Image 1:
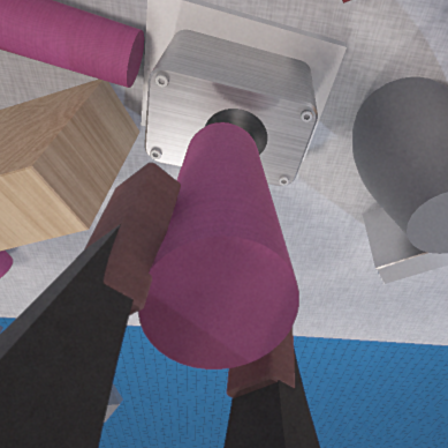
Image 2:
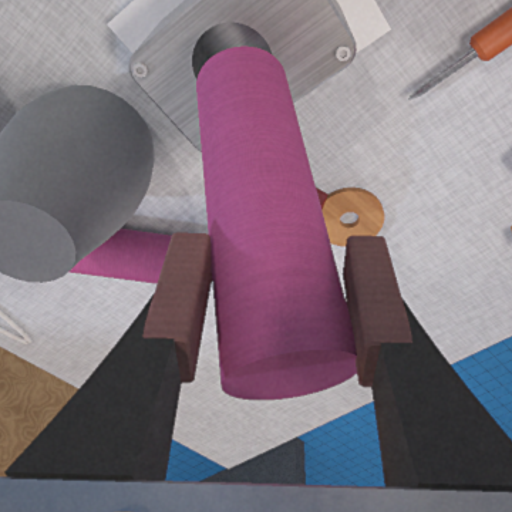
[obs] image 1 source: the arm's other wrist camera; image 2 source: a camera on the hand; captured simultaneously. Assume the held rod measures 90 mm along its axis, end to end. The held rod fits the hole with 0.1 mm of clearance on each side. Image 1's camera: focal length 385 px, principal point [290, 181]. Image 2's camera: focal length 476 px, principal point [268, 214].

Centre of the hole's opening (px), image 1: [235, 137]
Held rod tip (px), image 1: [222, 157]
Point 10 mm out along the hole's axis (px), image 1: [233, 150]
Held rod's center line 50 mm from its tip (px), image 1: [222, 211]
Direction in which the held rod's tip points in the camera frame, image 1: [-0.16, -0.35, 0.92]
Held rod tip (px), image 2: [241, 86]
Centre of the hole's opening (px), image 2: [232, 64]
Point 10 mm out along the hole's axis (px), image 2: [230, 74]
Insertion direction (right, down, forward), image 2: [0.03, -0.58, 0.81]
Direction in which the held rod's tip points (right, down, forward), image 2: [-0.14, -0.79, 0.59]
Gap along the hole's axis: 2.1 cm
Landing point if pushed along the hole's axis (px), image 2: [246, 64]
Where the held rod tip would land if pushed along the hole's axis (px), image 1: [228, 130]
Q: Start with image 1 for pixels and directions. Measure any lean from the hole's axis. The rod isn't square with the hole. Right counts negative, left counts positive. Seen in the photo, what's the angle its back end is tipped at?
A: -3°
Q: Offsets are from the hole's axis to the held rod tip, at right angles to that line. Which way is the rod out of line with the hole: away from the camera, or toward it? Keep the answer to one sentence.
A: It is out of line toward the camera.
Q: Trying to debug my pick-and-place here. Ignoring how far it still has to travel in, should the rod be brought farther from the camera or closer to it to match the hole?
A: Farther
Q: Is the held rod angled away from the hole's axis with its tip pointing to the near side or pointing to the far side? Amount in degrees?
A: Far side, 20 degrees
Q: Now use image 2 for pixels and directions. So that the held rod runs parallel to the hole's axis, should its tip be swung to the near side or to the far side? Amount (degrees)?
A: Far side, 15 degrees
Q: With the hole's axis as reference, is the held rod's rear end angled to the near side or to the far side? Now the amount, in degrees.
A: Far side, 15 degrees
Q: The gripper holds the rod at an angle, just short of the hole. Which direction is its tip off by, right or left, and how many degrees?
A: Left, 14 degrees
